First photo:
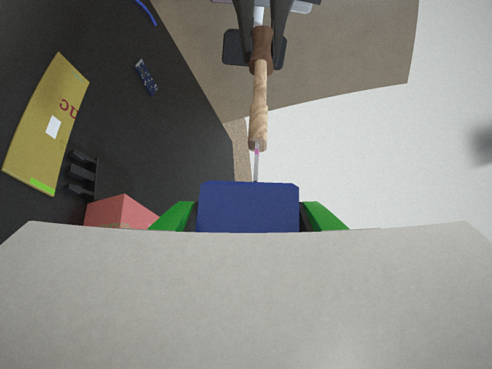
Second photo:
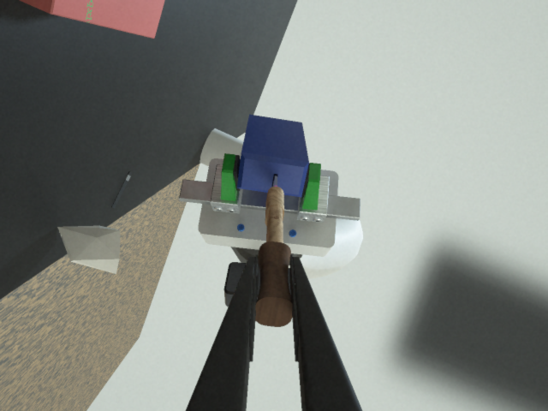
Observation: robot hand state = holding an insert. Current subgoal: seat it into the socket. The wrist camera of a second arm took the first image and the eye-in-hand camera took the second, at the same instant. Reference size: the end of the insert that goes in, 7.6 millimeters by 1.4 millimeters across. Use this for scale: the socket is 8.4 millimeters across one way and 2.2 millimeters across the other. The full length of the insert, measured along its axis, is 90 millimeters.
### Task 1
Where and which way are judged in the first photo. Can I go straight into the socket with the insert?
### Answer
Yes. It's lined up and straight, so slide it straight in.
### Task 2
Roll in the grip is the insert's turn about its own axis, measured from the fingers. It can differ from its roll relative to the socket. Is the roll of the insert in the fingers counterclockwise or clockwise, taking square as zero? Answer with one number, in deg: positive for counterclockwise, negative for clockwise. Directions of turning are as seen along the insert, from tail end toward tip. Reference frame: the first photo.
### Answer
-9
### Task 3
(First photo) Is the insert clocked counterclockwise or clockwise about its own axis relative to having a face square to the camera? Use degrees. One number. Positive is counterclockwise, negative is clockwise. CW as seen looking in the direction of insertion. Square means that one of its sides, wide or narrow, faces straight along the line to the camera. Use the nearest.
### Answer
-3
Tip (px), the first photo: (255, 184)
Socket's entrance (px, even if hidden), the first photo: (255, 187)
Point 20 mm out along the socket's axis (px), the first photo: (257, 141)
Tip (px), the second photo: (274, 182)
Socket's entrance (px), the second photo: (274, 181)
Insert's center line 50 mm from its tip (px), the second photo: (274, 238)
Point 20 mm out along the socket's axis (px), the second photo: (274, 200)
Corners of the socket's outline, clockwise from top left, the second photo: (273, 173), (278, 174), (275, 188), (271, 187)
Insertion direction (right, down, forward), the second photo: [0.01, -0.50, 0.86]
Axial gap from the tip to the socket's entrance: 0.0013 m
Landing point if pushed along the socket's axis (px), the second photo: (274, 181)
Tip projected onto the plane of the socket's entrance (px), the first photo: (255, 187)
